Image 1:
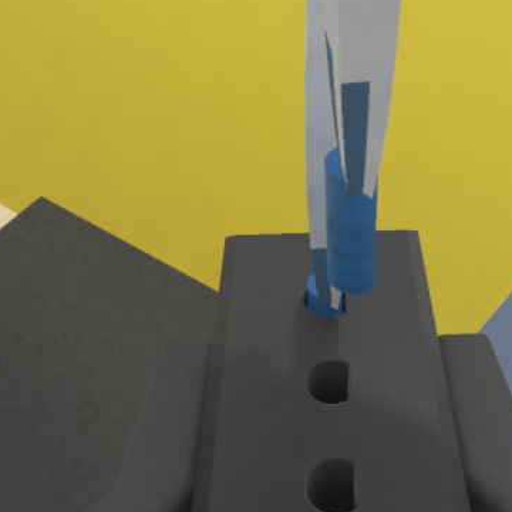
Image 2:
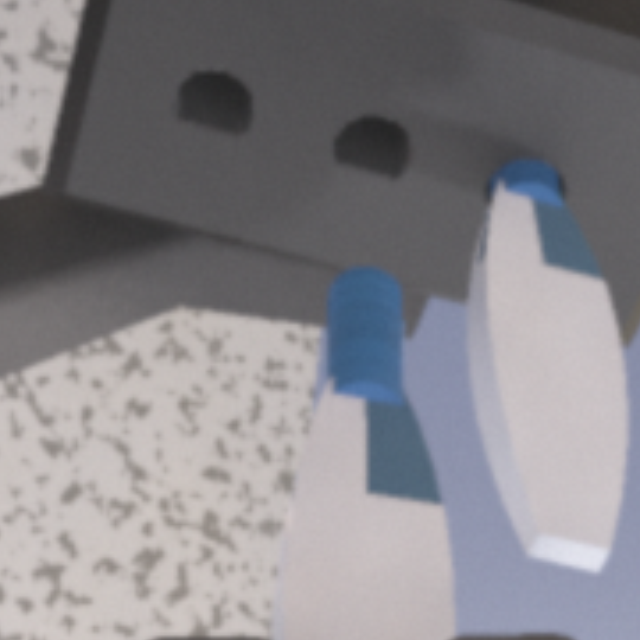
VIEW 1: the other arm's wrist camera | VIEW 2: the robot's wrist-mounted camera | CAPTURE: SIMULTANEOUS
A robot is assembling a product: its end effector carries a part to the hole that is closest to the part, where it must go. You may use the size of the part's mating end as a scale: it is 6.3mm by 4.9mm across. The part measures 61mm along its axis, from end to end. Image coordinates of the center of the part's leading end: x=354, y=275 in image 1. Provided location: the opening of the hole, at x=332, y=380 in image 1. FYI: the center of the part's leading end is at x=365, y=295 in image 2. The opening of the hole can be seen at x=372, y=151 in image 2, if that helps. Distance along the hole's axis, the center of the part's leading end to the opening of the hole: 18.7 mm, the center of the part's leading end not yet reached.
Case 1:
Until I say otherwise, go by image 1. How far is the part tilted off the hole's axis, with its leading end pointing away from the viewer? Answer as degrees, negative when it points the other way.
0

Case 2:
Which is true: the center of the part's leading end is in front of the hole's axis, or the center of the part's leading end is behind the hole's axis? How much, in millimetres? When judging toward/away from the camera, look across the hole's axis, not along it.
Behind, 0.4 mm

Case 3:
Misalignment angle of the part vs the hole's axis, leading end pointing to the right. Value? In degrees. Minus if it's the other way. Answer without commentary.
0
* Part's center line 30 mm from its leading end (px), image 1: x=357, y=23
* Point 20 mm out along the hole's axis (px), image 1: x=329, y=270
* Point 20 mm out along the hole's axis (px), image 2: x=371, y=276
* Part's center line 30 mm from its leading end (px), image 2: x=363, y=540
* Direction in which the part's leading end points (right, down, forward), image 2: [0.00, -0.64, 0.77]
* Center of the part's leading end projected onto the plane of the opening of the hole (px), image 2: x=366, y=177
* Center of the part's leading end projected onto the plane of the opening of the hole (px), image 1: x=353, y=377
